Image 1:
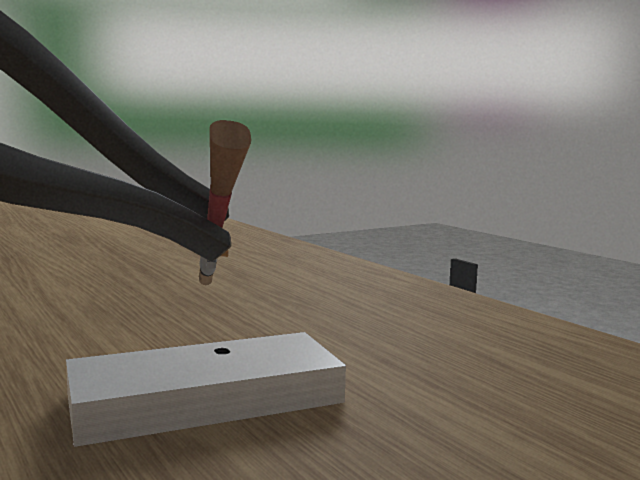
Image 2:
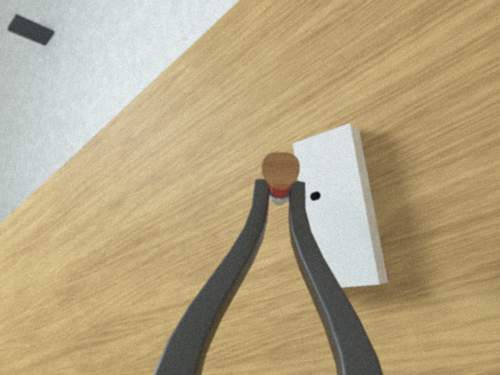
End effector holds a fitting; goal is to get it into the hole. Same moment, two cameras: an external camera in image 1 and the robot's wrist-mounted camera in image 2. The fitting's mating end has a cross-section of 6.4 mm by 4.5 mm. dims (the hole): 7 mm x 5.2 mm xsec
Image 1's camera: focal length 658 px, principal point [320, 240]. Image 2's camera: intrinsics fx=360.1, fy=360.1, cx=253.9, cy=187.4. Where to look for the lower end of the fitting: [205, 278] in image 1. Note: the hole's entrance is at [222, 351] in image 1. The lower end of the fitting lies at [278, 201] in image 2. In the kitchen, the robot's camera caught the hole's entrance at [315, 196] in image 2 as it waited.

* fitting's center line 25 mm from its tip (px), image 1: [214, 227]
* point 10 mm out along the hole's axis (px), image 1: [222, 323]
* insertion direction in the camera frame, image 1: [-0.02, 0.98, 0.18]
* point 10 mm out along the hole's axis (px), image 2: [306, 194]
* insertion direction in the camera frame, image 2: [0.61, 0.13, 0.78]
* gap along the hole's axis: 23.8 mm
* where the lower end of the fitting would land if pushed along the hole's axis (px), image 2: [302, 205]
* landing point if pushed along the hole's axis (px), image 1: [205, 343]
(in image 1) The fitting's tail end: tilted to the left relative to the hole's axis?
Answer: no
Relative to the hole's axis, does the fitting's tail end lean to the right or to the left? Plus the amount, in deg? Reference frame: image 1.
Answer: right, 7°
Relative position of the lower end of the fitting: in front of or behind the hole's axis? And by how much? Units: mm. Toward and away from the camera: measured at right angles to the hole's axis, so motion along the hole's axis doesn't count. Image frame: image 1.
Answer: behind, 7.9 mm
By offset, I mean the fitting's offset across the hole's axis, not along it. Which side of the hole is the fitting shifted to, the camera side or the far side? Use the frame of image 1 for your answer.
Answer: The far side, 7.9 mm.
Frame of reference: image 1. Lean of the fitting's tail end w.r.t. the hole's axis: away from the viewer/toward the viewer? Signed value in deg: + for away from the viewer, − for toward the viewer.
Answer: -34
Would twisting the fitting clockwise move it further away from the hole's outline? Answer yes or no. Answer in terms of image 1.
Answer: Yes
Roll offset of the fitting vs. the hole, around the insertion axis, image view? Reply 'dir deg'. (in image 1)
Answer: cw 10
